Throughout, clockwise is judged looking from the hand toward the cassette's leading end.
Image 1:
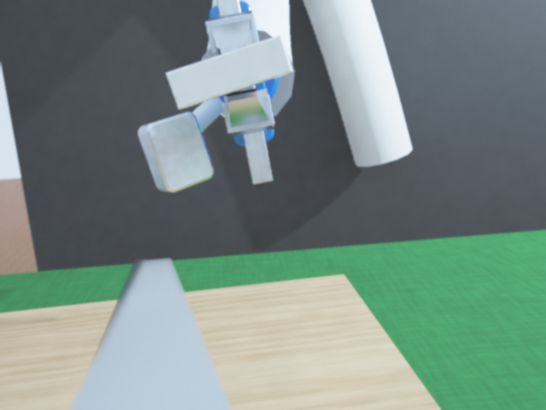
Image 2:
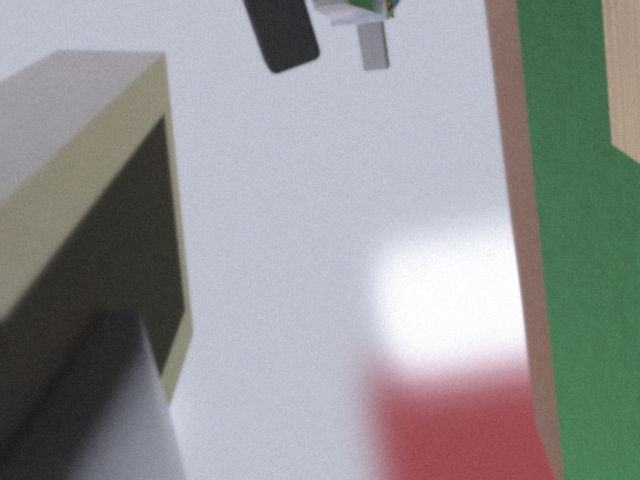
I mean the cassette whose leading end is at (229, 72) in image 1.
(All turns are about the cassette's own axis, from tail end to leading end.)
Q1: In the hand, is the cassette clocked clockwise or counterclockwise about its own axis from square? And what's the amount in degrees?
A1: Clockwise, 7 deg

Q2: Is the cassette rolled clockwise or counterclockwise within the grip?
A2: Clockwise
